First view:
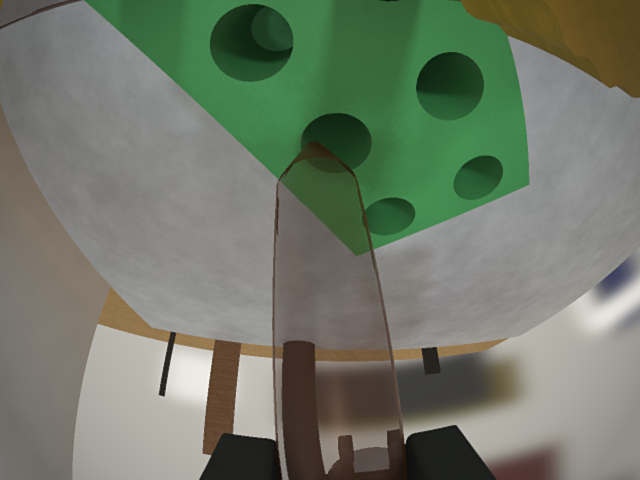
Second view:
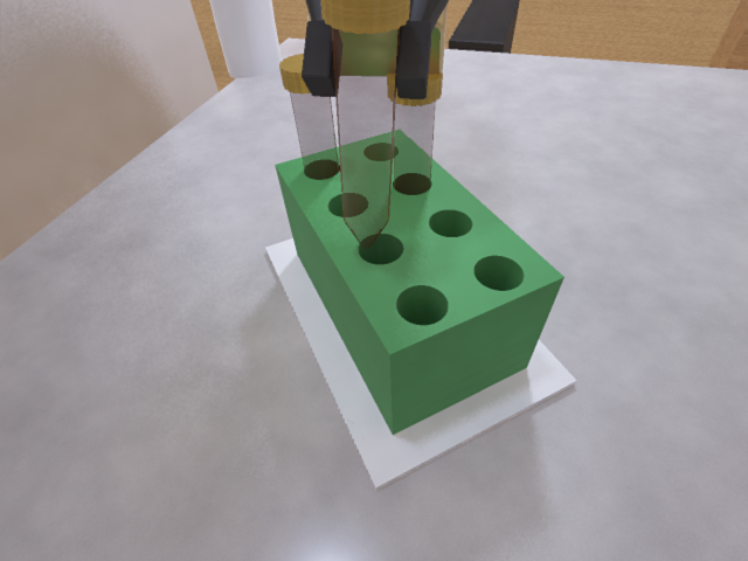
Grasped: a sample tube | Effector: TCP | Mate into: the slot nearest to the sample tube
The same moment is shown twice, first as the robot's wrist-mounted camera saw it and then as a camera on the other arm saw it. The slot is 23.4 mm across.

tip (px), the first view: (313, 147)
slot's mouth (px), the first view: (336, 145)
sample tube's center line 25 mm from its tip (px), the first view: (318, 204)
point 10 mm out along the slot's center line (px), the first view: (337, 162)
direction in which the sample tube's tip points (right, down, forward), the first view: [-0.07, -0.82, 0.57]
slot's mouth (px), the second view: (380, 248)
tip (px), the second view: (366, 244)
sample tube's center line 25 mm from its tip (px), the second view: (366, 207)
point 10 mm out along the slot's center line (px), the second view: (380, 233)
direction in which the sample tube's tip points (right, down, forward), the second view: [-0.02, 0.62, 0.78]
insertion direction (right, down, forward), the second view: [0.04, 0.68, 0.73]
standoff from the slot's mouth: 1.9 mm
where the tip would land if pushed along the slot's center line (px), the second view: (366, 247)
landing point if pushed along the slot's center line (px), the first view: (313, 144)
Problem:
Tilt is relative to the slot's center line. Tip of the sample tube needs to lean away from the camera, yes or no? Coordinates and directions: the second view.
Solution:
No
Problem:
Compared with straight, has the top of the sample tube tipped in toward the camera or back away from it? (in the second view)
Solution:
It has tipped 5 degrees in toward the camera.
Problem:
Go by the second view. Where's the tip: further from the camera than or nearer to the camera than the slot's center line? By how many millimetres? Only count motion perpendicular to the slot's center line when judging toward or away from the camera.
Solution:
1.5 mm further
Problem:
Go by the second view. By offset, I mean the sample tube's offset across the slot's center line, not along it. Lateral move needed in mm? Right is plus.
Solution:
7.2 mm
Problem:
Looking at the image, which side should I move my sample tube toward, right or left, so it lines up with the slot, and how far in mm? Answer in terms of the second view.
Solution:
Right, 7.2 mm
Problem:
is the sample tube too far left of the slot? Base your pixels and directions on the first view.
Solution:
yes
